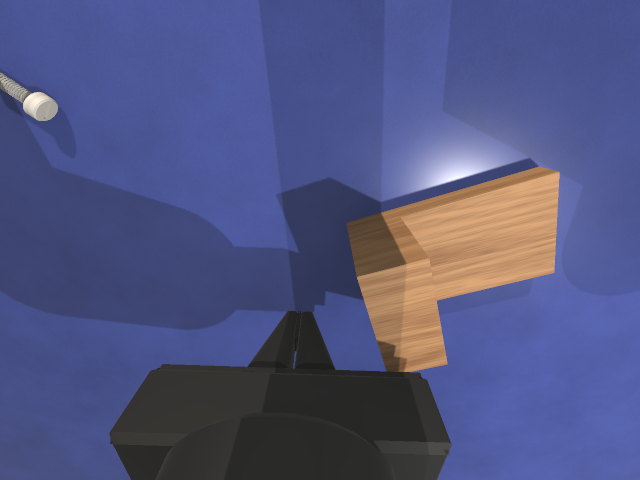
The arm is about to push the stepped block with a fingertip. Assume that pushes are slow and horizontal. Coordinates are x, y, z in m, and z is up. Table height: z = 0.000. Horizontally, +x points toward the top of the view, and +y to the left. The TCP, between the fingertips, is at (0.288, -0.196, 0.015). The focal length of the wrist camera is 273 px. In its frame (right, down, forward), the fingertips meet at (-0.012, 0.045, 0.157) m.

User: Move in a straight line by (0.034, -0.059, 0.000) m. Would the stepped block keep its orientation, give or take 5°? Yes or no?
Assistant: Yes

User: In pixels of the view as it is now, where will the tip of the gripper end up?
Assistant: (411, 267)
